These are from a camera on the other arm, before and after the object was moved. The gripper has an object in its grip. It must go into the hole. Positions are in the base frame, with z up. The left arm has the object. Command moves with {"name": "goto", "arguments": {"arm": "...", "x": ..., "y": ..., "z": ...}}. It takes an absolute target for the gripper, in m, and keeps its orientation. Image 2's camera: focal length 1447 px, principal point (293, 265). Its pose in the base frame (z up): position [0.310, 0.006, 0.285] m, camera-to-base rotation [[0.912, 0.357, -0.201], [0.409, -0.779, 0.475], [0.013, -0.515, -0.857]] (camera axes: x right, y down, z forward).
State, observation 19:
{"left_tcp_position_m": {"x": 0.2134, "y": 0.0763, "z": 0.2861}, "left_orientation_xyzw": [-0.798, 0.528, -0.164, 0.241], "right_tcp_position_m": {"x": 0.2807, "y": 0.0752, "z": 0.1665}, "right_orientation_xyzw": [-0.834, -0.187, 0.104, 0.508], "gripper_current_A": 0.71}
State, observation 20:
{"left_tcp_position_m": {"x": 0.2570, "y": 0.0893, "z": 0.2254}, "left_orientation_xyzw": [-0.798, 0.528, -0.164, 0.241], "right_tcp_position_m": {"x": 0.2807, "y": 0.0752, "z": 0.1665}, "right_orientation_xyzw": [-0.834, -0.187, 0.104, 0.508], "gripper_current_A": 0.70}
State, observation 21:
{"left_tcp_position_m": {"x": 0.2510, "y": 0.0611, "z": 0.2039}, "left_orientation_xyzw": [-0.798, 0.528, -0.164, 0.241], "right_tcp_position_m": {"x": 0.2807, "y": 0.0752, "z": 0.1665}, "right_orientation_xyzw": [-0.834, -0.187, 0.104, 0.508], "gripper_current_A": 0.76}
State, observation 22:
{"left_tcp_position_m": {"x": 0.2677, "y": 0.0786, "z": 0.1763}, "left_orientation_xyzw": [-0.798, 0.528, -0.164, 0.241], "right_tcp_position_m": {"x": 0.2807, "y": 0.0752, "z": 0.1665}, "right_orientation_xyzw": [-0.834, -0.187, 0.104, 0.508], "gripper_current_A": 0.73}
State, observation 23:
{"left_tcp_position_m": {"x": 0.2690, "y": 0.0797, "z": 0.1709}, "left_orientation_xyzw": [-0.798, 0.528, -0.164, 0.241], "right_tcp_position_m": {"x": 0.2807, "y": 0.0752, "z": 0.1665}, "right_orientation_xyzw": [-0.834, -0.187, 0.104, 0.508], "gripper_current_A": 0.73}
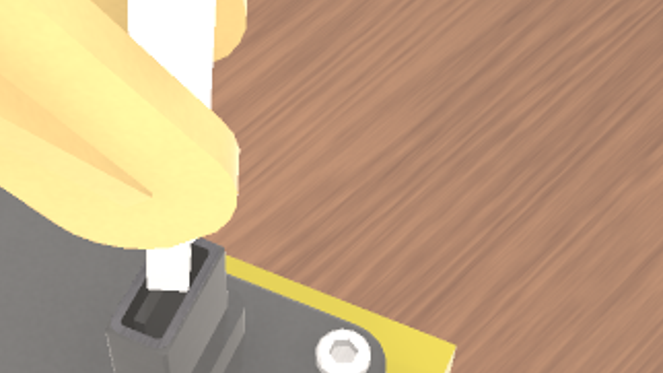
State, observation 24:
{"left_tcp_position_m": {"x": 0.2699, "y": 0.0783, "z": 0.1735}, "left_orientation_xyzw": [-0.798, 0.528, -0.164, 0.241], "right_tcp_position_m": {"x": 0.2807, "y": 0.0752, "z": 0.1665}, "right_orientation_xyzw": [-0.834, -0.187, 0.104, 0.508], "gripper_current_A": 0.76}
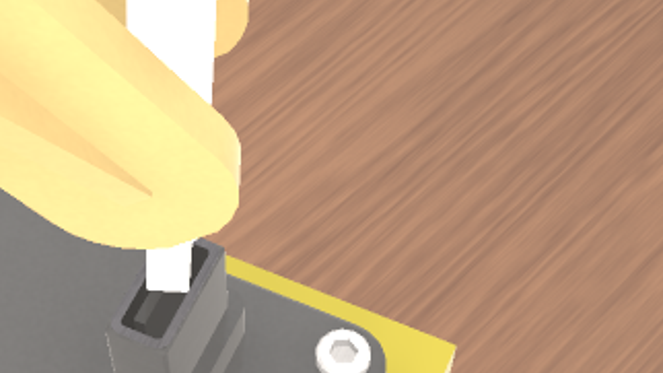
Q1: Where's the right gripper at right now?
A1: {"x": 0.2807, "y": 0.0752, "z": 0.1665}
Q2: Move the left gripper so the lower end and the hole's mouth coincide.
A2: {"name": "goto", "arguments": {"arm": "left", "x": 0.2701, "y": 0.0760, "z": 0.1682}}
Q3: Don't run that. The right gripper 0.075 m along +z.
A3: {"name": "goto", "arguments": {"arm": "right", "x": 0.2807, "y": 0.0752, "z": 0.2415}}
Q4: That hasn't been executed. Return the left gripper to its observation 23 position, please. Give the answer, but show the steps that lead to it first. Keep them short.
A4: Now at {"x": 0.2699, "y": 0.0783, "z": 0.1735}
Move by {"x": -0.0009, "y": 0.0014, "z": -0.0026}
x: 0.2699 - 0.0009 = 0.2690
y: 0.0783 + 0.0014 = 0.0797
z: 0.1735 - 0.0026 = 0.1709
Final answer: {"name": "goto", "arguments": {"arm": "left", "x": 0.2690, "y": 0.0797, "z": 0.1709}}
